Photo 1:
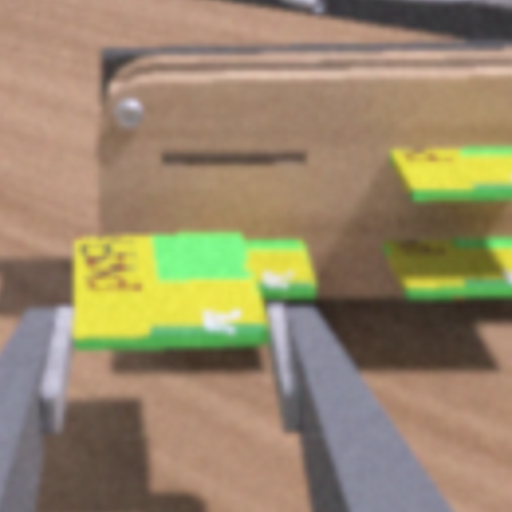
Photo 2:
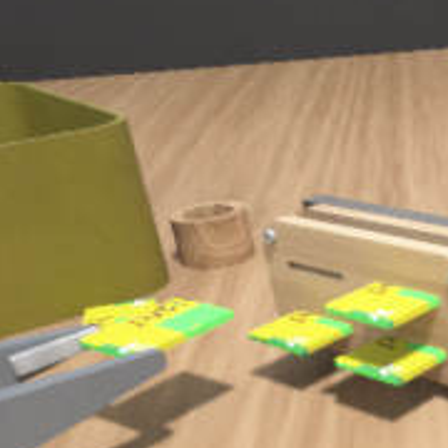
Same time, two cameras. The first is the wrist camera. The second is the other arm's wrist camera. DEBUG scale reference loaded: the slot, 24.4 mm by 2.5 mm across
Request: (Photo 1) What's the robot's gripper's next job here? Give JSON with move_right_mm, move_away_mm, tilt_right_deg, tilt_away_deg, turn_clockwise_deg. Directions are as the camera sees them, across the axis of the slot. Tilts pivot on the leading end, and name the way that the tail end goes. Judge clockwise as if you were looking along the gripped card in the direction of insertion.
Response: {"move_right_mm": 12.8, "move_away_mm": -2.1, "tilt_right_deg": -3, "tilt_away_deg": -1, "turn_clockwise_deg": 0}
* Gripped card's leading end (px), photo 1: (157, 242)
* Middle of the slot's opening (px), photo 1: (233, 158)
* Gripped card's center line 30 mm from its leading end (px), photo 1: (171, 333)
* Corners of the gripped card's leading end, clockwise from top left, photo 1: (75, 238), (240, 232), (240, 246), (75, 251)
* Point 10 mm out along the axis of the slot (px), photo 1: (237, 177)
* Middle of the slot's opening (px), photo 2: (314, 271)
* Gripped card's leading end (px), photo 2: (205, 307)
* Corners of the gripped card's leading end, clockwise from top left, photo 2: (177, 297), (233, 310), (235, 317), (179, 304)
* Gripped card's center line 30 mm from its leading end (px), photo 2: (114, 348)
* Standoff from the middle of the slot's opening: 30.2 mm
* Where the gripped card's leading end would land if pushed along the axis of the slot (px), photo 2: (289, 273)
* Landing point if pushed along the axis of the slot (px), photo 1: (158, 176)
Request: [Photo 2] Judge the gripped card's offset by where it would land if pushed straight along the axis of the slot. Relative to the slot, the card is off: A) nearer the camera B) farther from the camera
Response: B
